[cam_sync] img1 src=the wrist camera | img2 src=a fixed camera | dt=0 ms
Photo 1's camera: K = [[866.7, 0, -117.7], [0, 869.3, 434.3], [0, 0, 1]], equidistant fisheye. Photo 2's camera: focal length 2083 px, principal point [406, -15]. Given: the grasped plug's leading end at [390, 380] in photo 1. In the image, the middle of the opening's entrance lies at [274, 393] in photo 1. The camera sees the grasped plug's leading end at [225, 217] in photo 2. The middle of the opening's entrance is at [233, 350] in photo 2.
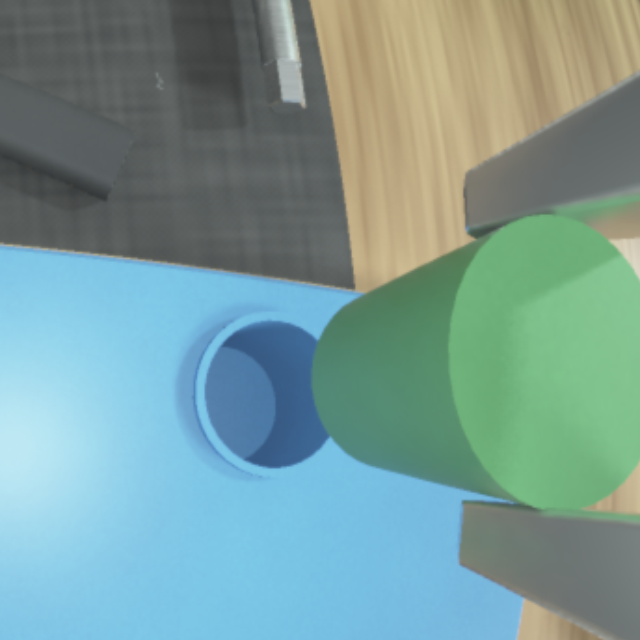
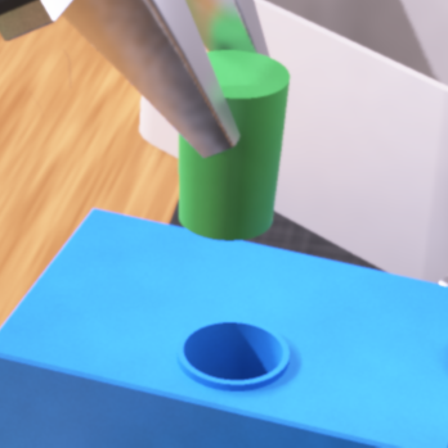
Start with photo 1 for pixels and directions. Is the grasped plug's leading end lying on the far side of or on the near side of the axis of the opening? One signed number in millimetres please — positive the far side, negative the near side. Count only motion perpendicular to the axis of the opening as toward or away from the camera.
4
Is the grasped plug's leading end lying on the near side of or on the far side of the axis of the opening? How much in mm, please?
Far side, 4 mm
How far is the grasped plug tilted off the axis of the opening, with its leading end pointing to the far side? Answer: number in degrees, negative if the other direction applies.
0
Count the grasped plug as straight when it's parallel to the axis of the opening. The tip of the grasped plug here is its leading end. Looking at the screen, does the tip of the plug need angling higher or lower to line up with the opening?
Lower
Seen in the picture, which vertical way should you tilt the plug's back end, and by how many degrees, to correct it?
Up, 2°
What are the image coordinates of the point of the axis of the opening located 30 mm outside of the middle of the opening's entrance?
[344, 378]
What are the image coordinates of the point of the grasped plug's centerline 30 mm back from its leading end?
[529, 365]
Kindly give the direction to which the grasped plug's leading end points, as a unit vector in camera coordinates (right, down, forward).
[0.13, -0.02, 0.99]
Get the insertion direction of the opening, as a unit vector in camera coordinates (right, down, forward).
[0.15, 0.02, 0.99]
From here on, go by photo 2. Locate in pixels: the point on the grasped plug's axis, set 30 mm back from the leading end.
[233, 97]
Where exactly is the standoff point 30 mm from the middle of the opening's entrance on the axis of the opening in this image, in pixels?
[241, 239]
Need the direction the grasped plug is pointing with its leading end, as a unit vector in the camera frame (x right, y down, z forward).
[-0.09, 0.92, 0.39]
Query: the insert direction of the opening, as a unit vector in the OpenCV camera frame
[-0.10, 0.90, 0.42]
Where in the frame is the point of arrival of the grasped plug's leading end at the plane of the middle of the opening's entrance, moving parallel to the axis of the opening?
[216, 346]
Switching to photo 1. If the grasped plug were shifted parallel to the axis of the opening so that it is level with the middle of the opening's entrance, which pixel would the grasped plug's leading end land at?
[298, 397]
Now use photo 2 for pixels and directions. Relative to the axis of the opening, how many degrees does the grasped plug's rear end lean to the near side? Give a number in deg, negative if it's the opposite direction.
-2
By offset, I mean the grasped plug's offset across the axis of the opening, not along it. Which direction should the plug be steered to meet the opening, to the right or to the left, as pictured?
It should be steered to the right.
